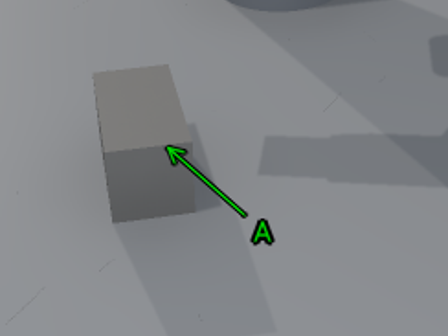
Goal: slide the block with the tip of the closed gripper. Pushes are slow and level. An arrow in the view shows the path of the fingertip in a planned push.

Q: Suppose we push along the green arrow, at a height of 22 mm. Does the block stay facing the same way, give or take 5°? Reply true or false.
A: true
